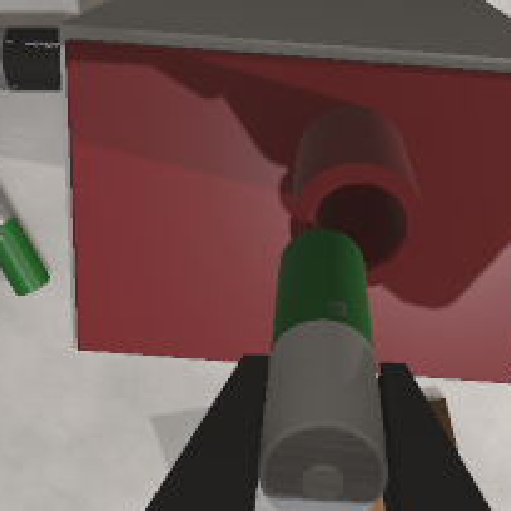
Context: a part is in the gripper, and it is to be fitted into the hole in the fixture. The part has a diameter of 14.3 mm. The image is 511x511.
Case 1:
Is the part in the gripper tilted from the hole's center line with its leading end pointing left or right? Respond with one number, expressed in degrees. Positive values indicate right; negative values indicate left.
0

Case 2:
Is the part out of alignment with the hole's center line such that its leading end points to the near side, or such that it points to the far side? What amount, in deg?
1° to the near side

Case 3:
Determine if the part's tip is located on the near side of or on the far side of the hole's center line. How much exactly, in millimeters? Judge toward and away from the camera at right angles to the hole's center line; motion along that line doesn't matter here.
6.8 mm to the far side

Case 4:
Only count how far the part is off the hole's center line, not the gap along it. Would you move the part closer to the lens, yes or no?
Yes

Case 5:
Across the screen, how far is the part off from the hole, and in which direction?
6.2 mm to the left

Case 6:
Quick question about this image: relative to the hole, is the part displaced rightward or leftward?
It's displaced leftward.
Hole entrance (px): x=357, y=227
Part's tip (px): x=321, y=266
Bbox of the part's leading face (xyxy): [279, 228, 364, 303]
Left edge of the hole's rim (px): x=312, y=229
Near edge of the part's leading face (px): x=319, y=228
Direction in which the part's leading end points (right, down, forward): [0.02, -0.39, 0.92]
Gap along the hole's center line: 0.3 mm
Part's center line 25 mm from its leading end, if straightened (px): x=320, y=346
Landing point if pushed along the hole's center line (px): x=321, y=265
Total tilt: 1°
